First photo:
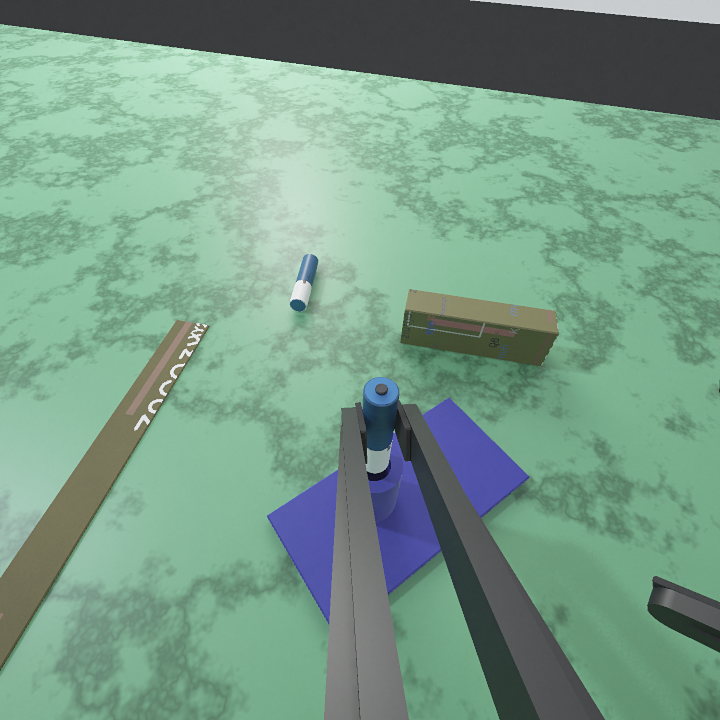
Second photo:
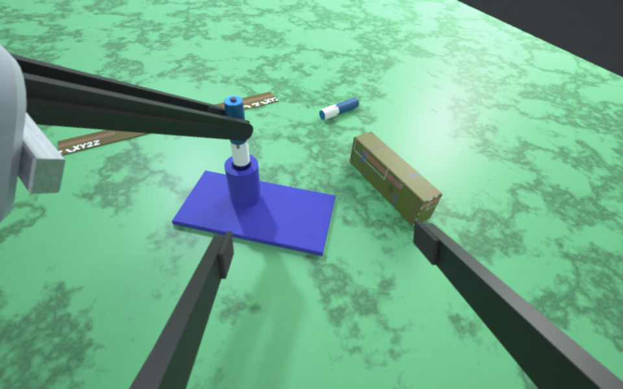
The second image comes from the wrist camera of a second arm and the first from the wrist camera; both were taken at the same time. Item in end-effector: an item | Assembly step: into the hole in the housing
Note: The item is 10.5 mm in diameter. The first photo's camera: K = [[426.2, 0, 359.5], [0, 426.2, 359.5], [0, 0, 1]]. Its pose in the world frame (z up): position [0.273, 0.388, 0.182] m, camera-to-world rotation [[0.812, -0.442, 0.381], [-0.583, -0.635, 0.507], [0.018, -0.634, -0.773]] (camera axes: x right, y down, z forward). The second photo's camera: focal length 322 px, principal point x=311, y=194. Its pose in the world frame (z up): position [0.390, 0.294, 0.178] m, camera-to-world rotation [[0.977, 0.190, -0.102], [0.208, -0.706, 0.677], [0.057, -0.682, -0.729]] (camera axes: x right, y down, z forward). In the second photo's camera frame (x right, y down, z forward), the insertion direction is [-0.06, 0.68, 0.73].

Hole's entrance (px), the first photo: x=373, y=464
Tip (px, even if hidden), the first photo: x=374, y=460
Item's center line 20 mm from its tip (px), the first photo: x=377, y=432
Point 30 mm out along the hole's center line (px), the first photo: x=377, y=422
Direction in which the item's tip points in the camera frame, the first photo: [-0.02, 0.63, 0.77]
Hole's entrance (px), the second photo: x=241, y=164
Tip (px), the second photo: x=241, y=161
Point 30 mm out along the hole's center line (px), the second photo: x=236, y=126
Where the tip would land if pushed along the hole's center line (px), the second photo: x=242, y=164
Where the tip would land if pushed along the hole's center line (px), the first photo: x=374, y=463

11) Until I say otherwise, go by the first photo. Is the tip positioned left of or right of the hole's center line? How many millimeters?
0.2 mm right
